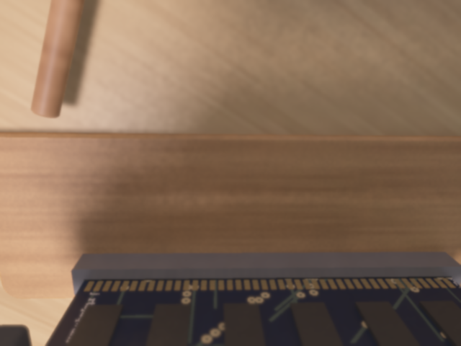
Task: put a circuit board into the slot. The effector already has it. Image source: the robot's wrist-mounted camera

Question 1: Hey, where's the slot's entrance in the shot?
(271, 281)
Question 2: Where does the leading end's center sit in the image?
(271, 281)
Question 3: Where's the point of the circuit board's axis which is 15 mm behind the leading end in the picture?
(282, 326)
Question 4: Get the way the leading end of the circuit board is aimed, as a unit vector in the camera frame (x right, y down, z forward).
[-0.04, -0.30, 0.95]
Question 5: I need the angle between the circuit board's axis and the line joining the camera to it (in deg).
36°
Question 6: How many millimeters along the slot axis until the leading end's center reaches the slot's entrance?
0.2 mm
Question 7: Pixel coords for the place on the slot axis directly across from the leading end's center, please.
(271, 281)
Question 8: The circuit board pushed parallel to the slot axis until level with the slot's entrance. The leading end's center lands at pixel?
(271, 281)
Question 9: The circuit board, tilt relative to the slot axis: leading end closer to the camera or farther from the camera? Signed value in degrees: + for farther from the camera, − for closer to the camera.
0
